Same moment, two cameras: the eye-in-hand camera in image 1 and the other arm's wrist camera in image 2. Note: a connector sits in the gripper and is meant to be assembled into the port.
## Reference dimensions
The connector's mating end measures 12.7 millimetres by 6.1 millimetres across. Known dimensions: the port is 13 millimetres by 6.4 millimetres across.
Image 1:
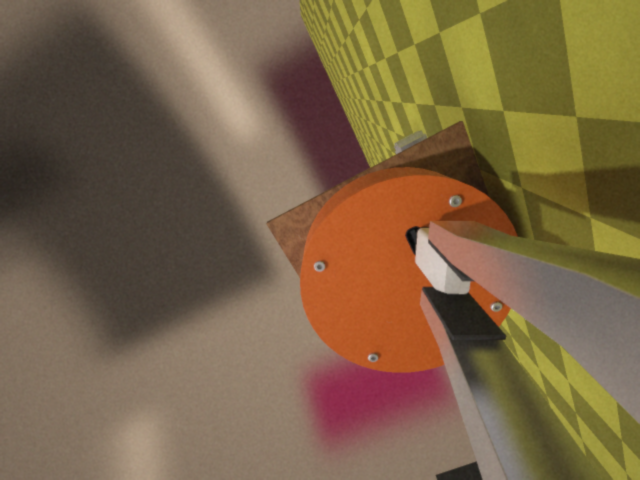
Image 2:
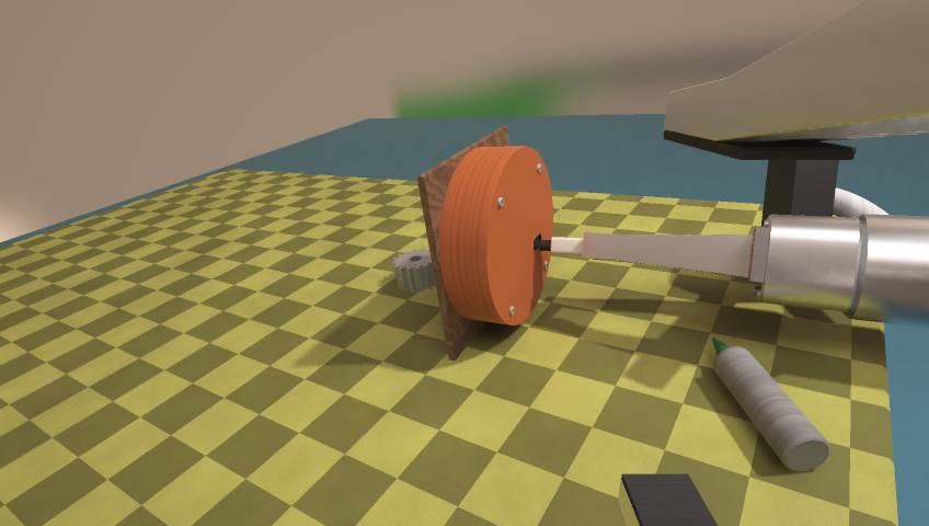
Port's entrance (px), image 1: [417, 241]
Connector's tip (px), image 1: [423, 241]
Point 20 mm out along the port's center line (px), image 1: [433, 260]
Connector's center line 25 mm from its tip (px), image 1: [443, 261]
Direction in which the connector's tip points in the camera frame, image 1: [0.04, -0.25, 0.97]
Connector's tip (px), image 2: [540, 245]
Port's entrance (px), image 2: [537, 242]
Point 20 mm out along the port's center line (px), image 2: [570, 244]
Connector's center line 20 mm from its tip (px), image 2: [574, 246]
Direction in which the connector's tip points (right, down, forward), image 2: [-0.92, -0.06, 0.38]
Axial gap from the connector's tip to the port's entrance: 2.0 mm
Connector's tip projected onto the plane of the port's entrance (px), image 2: [537, 245]
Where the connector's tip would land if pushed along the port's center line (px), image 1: [421, 239]

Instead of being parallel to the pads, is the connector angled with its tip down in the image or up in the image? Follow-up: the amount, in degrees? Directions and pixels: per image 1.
Down, 5°

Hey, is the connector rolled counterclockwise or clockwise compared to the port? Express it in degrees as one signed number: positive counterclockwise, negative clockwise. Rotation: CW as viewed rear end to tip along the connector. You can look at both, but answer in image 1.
-28

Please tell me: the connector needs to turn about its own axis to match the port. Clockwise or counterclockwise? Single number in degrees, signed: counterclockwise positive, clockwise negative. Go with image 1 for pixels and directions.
28

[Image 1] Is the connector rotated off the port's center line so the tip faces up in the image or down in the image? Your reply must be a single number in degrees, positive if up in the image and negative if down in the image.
-5

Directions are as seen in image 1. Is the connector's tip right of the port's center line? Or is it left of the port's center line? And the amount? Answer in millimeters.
Right, 1.8 mm

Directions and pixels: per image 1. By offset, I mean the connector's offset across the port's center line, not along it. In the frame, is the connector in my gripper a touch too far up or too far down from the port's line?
up

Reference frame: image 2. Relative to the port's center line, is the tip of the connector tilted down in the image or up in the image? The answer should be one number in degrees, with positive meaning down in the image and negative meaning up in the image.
2
